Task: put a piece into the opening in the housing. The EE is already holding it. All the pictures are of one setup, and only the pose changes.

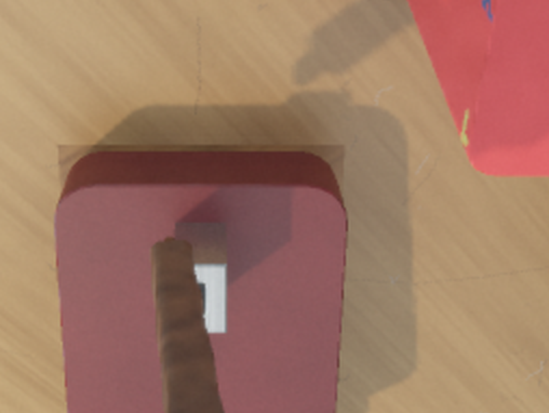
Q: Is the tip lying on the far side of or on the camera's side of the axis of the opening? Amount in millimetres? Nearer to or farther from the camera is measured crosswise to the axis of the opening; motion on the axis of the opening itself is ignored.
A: 8.7 mm to the camera's side

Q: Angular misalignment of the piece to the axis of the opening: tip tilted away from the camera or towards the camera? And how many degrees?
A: 4 degrees away

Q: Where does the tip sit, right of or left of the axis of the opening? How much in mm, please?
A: 5.1 mm left

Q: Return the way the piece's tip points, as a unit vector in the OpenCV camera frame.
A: [-0.10, -0.35, 0.93]

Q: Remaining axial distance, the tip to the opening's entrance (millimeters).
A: 0.3 mm

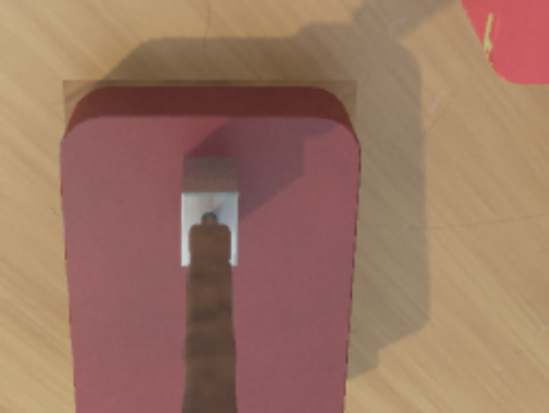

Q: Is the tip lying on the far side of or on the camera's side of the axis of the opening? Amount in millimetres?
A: 0.0 mm

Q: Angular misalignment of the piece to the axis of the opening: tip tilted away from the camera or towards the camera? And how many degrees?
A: 0 degrees

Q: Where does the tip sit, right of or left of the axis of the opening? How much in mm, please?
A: 0.0 mm

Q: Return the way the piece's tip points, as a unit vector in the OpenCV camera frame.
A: [0.00, -0.41, 0.91]

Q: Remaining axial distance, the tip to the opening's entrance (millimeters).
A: 0.1 mm

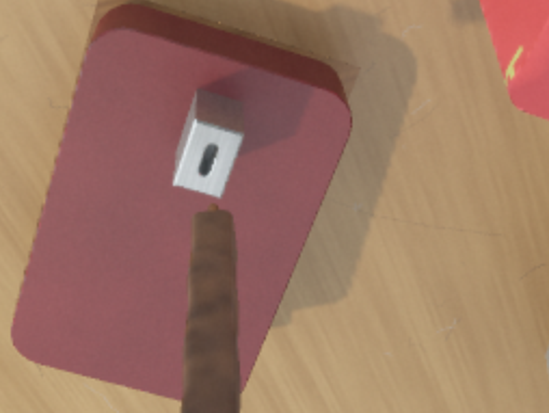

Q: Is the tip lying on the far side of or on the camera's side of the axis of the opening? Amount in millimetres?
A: 1.0 mm to the far side

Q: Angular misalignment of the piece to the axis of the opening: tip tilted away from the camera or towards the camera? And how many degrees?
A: 0 degrees

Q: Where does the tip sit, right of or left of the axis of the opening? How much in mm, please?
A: 1.2 mm right

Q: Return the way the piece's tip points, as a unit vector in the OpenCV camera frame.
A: [0.01, -0.45, 0.89]

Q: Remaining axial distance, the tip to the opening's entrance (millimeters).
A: 18.3 mm

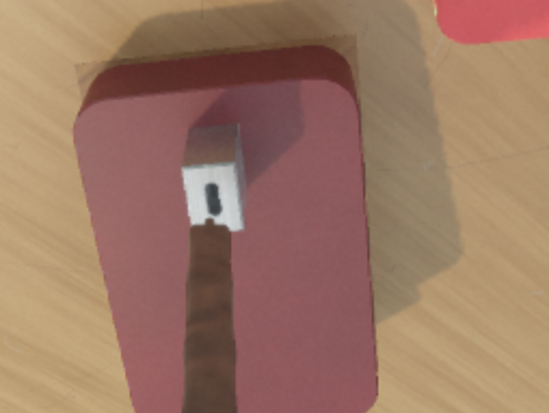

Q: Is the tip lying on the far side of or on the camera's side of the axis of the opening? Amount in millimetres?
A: 0.0 mm

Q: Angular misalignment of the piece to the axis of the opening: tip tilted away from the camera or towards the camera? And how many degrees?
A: 5 degrees away

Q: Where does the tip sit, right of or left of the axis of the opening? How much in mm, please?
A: 0.0 mm

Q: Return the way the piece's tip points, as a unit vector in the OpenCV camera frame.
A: [0.00, -0.41, 0.91]

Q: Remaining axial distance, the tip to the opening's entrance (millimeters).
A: 9.9 mm
